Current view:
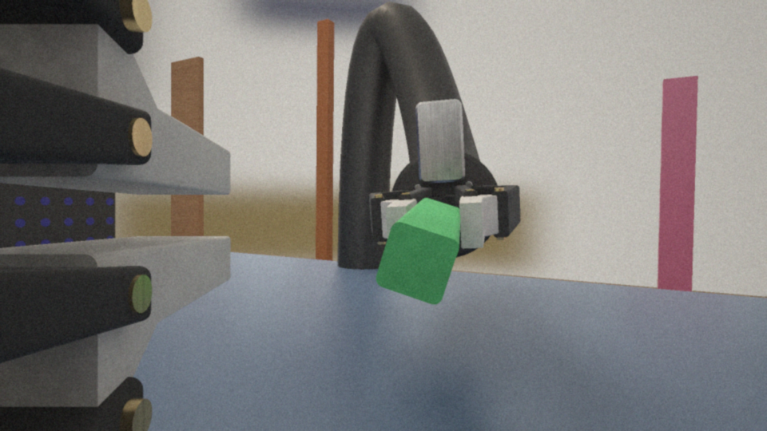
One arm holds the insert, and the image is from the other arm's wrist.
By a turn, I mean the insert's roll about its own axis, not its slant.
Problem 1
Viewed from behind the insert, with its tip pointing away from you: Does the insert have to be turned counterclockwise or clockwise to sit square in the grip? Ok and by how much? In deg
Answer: clockwise, 21°
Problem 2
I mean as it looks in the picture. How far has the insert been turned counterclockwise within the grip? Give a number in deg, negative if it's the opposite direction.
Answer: -21
